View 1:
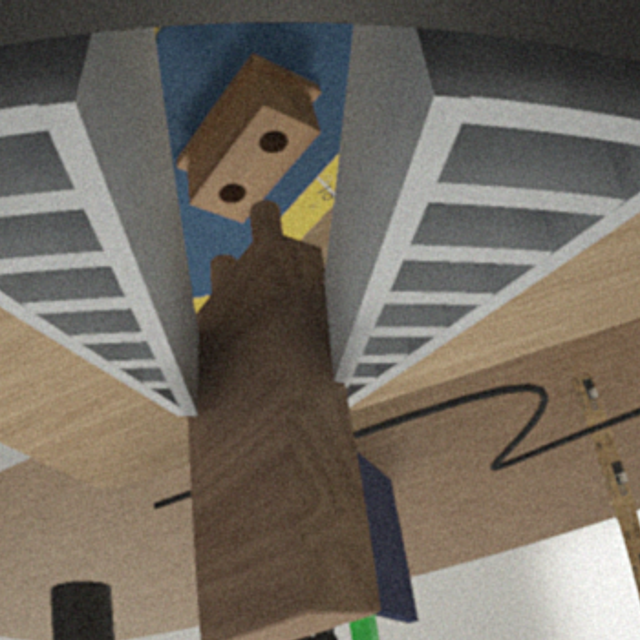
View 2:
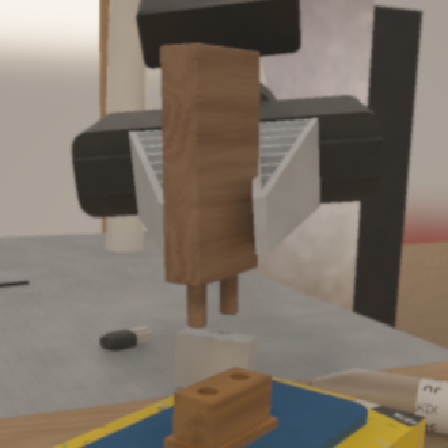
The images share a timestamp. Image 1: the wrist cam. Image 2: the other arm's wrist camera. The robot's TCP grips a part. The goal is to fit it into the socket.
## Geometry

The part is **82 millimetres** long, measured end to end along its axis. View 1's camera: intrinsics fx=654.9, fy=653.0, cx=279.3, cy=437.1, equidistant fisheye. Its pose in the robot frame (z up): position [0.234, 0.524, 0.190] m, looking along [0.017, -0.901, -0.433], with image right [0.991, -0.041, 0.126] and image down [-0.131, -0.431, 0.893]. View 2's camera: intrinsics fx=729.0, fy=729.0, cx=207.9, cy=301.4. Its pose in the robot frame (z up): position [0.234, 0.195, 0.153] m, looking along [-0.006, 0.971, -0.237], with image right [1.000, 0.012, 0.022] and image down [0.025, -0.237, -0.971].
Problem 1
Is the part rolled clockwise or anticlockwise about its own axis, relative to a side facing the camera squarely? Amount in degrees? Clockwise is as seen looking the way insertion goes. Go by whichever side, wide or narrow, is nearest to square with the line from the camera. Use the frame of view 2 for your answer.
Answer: 34° clockwise

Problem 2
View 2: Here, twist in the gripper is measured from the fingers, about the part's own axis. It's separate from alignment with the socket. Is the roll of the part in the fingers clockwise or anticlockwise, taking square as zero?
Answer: clockwise

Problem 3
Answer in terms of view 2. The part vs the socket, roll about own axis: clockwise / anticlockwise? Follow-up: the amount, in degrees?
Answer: 3° anticlockwise

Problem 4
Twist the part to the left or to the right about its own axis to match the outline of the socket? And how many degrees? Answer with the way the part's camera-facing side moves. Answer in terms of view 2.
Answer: 3° left

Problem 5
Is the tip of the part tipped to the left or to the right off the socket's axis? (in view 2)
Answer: right

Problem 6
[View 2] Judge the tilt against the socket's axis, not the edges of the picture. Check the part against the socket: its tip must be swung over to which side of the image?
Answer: Left

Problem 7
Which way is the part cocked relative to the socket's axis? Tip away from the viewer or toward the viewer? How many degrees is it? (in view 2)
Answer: 0°
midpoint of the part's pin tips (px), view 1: (243, 236)
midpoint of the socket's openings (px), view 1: (252, 168)
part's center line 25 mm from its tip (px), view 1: (252, 330)
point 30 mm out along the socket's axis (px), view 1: (266, 261)
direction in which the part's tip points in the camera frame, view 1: [-0.10, -0.90, 0.43]
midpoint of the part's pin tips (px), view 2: (213, 319)
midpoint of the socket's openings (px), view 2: (224, 383)
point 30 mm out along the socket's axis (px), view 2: (227, 295)
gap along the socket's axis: 22 mm
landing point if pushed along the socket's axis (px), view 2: (211, 383)
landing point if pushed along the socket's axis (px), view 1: (234, 170)
